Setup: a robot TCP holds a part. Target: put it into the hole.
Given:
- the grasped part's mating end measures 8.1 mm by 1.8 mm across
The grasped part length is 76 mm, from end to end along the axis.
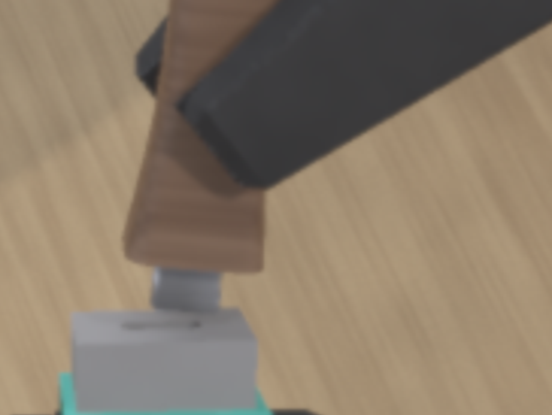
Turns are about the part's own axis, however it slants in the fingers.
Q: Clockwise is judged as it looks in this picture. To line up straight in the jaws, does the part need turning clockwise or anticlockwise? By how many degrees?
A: Anticlockwise, 15 degrees
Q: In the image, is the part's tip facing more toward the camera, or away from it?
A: Away
